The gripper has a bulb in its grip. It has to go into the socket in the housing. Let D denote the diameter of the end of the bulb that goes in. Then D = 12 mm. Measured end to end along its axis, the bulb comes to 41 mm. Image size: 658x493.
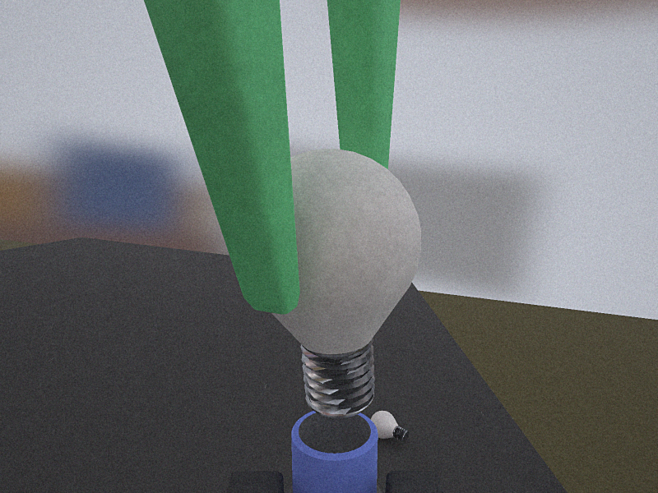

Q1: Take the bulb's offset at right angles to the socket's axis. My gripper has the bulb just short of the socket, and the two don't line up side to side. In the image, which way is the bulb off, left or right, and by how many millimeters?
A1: Right, 1.0 mm
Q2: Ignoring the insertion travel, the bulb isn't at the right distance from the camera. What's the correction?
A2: Move it farther from the camera.
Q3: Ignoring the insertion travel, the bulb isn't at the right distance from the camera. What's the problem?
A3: It's too close to the camera.
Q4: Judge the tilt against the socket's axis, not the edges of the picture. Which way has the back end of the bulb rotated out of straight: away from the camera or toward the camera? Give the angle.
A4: Toward the camera, 8°
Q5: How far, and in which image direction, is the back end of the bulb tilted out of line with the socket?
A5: 4° to the left
